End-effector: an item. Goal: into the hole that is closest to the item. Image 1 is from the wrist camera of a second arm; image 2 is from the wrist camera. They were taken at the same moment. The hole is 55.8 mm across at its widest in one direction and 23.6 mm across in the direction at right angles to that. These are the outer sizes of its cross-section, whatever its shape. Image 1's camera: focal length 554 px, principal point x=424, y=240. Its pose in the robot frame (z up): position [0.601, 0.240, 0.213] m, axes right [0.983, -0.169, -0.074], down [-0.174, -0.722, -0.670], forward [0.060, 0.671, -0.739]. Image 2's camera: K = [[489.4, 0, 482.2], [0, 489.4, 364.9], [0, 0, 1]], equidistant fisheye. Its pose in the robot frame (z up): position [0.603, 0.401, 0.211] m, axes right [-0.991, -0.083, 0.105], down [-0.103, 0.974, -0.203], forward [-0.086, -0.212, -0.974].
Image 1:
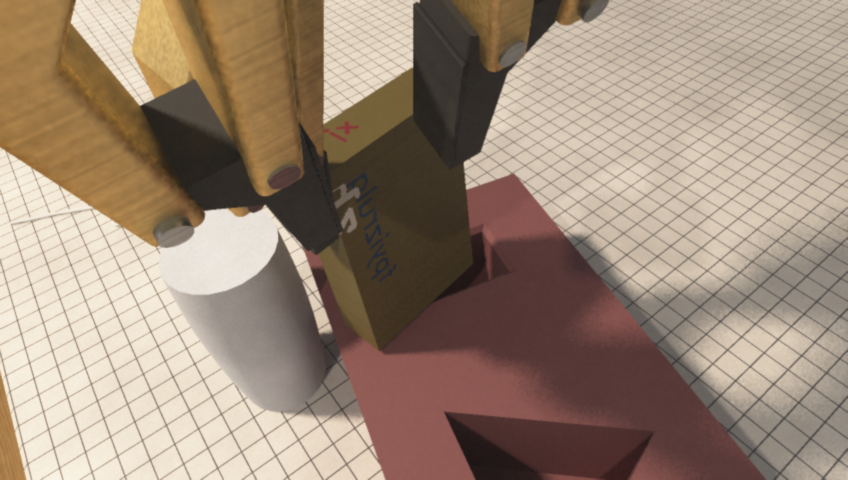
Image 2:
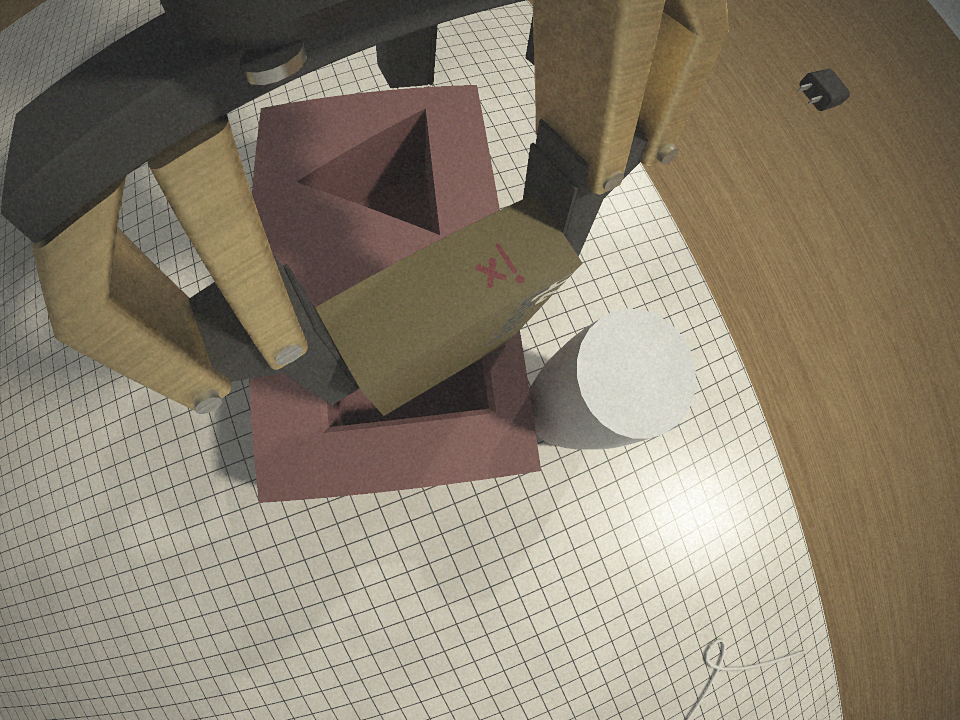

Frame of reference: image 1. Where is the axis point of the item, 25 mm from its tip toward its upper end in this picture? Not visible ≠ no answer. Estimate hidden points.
x=401, y=247
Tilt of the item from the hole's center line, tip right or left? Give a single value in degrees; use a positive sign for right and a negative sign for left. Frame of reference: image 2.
-2
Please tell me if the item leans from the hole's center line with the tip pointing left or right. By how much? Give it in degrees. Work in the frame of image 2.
2° left
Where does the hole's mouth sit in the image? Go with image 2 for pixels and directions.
x=404, y=383
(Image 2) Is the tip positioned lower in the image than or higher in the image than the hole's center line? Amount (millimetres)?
9.3 mm higher
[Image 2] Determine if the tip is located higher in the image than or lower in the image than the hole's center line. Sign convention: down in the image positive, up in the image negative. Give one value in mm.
-9.3
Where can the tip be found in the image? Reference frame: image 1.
x=411, y=293
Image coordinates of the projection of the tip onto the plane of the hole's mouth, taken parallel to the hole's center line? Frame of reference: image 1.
x=411, y=296
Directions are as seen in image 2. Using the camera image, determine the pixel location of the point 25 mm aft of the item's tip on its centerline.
x=437, y=340
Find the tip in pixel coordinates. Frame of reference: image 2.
x=433, y=356
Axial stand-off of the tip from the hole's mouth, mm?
2.0 mm
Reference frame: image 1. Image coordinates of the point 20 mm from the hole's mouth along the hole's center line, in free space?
x=427, y=236
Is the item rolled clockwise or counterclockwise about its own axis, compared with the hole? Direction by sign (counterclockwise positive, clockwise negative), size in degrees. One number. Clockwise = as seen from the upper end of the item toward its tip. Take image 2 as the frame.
24
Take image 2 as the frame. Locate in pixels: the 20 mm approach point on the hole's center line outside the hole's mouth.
x=401, y=372
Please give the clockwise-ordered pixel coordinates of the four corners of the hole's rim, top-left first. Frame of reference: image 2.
x=322, y=358, x=480, y=341, x=489, y=407, x=327, y=426
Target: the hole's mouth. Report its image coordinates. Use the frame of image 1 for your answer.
x=430, y=271
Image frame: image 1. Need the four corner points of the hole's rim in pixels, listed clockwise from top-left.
x=353, y=274, x=482, y=228, x=509, y=268, x=372, y=320
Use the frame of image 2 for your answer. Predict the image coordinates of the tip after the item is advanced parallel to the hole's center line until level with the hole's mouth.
x=433, y=357
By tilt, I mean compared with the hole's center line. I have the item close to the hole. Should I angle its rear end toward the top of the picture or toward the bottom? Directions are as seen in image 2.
Top
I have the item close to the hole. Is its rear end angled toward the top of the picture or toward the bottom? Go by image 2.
Bottom
